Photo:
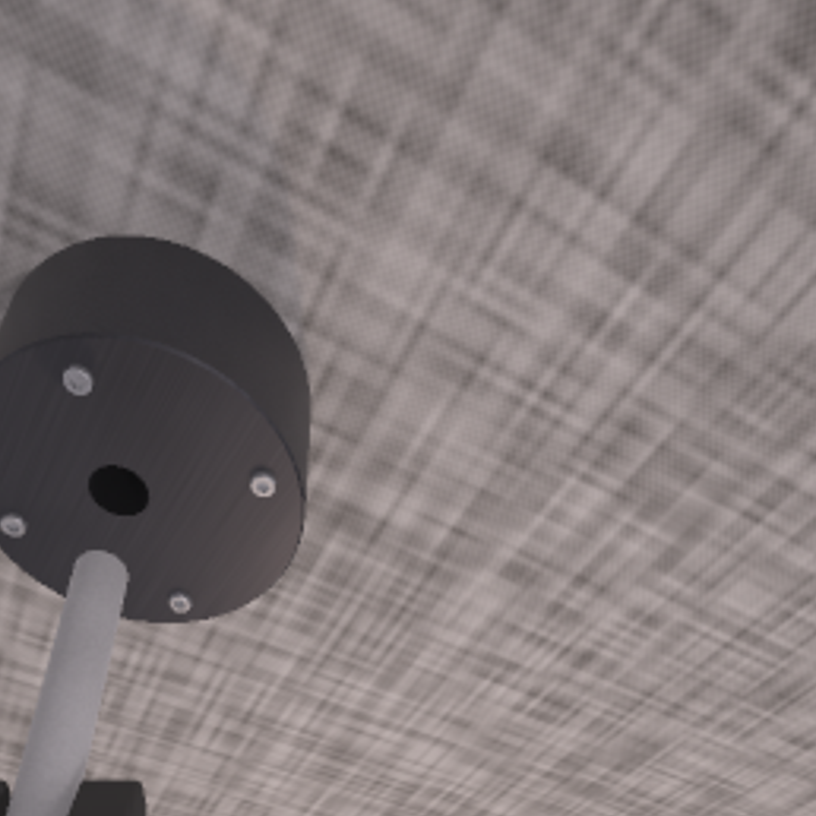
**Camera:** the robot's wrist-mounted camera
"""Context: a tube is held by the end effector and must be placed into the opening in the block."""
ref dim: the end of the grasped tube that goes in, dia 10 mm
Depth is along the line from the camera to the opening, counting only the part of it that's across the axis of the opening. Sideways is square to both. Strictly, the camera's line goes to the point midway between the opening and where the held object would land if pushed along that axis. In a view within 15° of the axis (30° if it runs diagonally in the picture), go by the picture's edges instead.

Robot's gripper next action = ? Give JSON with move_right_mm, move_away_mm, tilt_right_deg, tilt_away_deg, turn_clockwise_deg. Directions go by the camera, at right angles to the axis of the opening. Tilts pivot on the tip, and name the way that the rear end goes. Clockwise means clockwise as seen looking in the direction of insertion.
{"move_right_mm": -0.6, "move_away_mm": 0.6, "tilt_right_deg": 0, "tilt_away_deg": 0, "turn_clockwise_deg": 0}
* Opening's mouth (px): [118, 491]
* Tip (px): [102, 568]
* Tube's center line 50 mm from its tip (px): [49, 783]
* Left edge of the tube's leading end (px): [78, 561]
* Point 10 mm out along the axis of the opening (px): [110, 522]
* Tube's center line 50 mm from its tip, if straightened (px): [49, 782]
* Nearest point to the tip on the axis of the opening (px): [98, 570]
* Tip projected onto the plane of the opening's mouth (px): [122, 490]
